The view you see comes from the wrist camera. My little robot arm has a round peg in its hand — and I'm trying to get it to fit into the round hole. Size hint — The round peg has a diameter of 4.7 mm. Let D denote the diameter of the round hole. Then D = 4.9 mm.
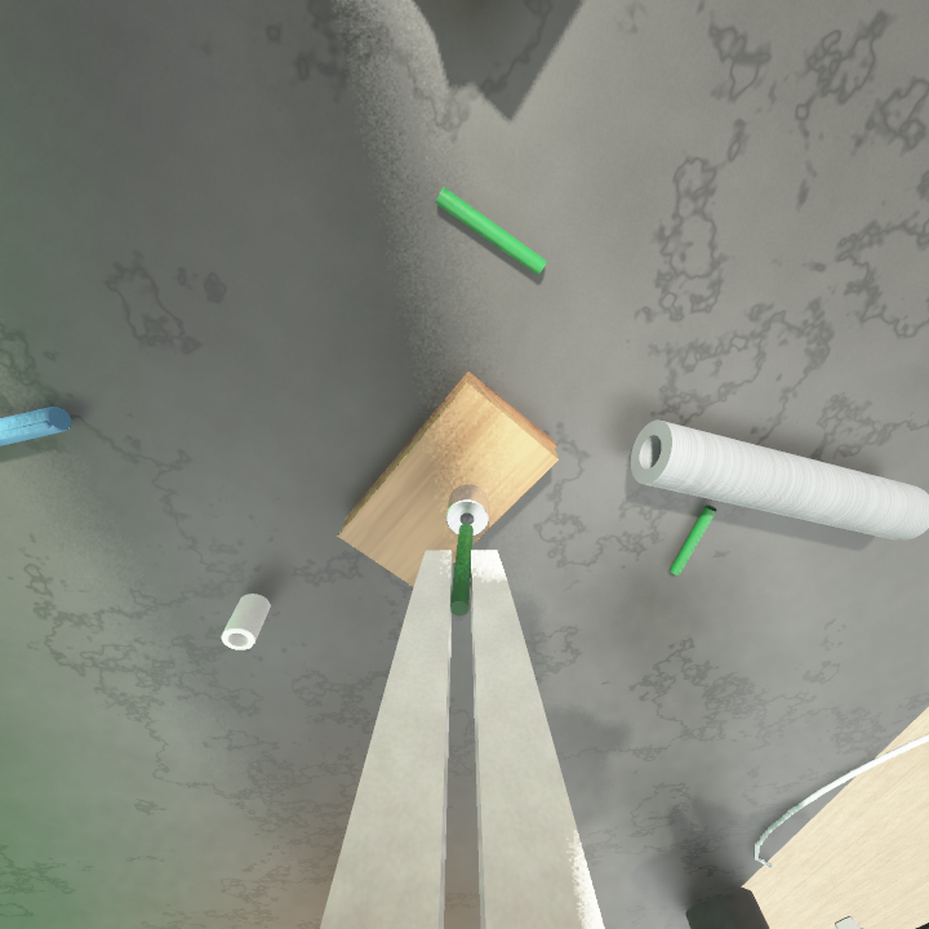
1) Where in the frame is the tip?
(466, 529)
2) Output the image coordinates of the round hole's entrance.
(467, 519)
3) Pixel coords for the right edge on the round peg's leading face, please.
(473, 530)
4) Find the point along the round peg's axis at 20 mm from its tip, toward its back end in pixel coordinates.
(462, 568)
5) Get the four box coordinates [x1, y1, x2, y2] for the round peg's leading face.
[458, 523, 473, 535]
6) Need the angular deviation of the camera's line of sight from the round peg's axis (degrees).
32
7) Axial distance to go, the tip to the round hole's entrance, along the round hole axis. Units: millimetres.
6.8 mm
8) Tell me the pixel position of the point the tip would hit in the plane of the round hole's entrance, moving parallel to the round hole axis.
(467, 519)
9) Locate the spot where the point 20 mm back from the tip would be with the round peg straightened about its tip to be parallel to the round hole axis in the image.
(463, 568)
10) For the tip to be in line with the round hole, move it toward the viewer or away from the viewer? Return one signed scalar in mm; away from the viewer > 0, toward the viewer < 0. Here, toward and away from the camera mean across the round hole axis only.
0.1
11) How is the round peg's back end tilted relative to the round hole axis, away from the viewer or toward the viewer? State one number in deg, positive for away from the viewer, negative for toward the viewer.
0
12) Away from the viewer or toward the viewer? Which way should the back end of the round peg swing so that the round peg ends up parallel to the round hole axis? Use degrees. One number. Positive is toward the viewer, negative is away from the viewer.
0
